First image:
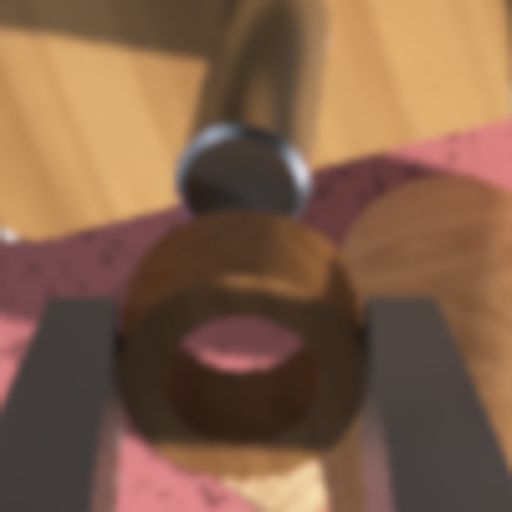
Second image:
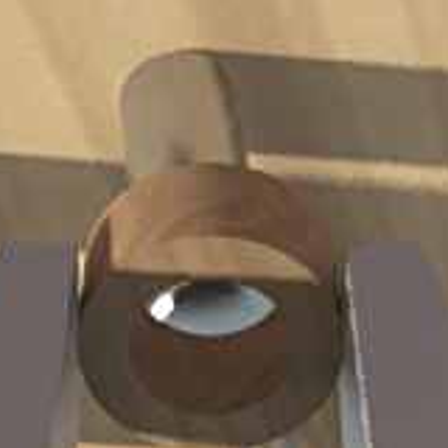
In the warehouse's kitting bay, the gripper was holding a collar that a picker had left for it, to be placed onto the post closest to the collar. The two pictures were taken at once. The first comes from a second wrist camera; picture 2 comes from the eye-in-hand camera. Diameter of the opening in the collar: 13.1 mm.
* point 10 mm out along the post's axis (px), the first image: (229, 243)
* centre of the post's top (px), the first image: (240, 190)
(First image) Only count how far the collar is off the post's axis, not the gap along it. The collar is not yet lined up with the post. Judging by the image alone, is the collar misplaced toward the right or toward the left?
Toward the right
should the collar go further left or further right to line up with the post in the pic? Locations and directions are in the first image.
further left
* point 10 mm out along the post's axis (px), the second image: (223, 413)
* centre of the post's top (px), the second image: (212, 339)
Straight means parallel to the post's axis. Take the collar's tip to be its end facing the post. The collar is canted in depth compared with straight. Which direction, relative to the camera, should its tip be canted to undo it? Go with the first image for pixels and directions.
Away from the camera
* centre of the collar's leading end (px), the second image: (210, 270)
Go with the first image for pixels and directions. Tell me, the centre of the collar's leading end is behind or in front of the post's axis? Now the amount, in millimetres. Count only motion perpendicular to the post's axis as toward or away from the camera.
behind, 10 mm
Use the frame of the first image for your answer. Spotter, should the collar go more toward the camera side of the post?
Yes
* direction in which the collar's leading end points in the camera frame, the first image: [0.01, -0.59, 0.81]
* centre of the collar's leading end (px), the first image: (242, 309)
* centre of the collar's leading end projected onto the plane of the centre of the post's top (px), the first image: (245, 290)
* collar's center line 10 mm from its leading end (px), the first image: (242, 374)
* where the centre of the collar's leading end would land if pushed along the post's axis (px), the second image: (207, 245)
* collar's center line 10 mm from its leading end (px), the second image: (210, 340)
